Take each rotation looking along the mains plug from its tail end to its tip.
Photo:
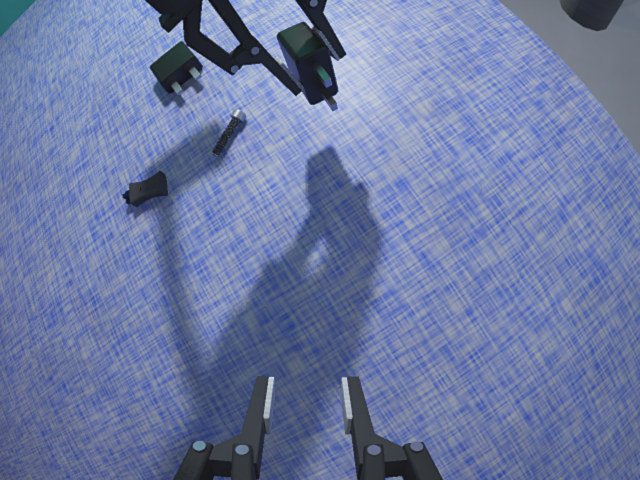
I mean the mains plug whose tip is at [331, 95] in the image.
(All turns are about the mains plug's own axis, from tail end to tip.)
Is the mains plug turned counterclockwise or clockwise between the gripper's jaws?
Counterclockwise

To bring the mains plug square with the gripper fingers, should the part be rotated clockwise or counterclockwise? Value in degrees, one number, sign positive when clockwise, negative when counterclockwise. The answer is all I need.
14
